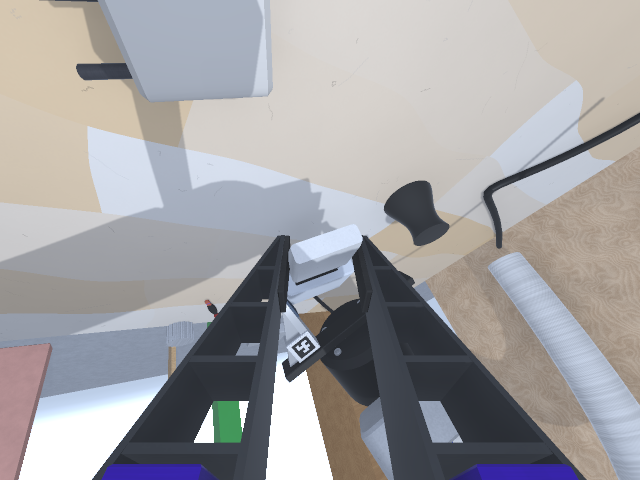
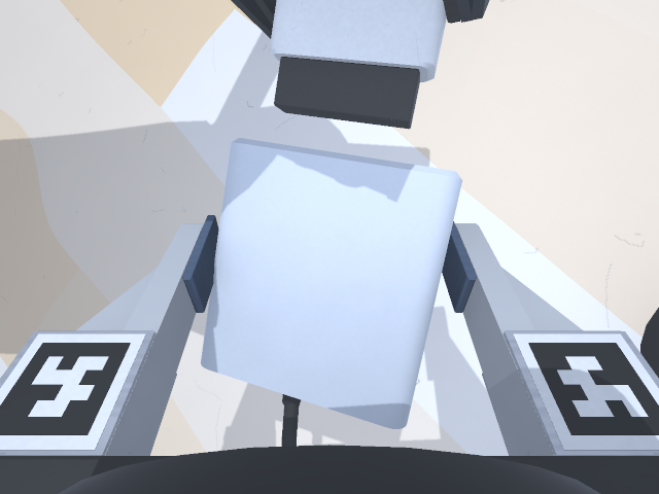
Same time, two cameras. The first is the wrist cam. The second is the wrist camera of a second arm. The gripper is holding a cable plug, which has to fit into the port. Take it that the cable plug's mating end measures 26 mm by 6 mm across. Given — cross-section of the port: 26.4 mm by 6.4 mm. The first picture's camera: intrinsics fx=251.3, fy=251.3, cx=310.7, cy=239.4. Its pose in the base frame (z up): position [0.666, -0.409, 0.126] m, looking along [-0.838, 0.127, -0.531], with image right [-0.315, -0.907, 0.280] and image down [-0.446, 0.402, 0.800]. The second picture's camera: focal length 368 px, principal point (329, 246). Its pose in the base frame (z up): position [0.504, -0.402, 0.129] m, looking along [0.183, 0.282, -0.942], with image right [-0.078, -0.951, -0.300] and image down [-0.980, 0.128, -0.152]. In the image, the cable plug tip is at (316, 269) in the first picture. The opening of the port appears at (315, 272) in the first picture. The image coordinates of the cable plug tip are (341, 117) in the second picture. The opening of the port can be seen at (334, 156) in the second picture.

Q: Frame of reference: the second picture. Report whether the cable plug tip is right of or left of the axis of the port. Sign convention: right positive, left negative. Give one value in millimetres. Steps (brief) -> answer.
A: Leading end at (341, 117), port at (334, 156)
Gap along the axis ≈ 7.4 mm
Pushed straight in, it lands at (334, 156)
Its miss has a component of 0.0 px left
Scale that way ≈ 5.16 px/mm
Offset = 0.0 / 5.16 = 0.0 mm
=> 0.0
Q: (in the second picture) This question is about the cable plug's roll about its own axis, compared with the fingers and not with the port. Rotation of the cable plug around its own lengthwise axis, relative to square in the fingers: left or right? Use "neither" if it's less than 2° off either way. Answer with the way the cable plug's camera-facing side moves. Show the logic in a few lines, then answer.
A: Across its leading end, its midline runs from (279, 109) to (409, 126)
Square in the fingers, that would run from (291, 115) to (403, 119)
So it's rolled about 22° right
=> Right
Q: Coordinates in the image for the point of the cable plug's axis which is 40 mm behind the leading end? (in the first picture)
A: (326, 245)
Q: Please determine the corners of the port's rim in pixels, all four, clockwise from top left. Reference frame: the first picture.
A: (292, 275), (333, 260), (338, 270), (296, 285)
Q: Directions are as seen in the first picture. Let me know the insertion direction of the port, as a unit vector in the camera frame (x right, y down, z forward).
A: [-0.08, 0.36, 0.93]
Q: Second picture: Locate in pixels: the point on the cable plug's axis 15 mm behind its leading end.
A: (356, 34)
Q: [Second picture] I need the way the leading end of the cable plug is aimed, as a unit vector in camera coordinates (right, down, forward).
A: [-0.18, 0.97, 0.14]
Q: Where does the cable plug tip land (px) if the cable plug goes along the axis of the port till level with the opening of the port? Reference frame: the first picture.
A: (315, 273)
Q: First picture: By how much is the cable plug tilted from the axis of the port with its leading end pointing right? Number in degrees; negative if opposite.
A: 0
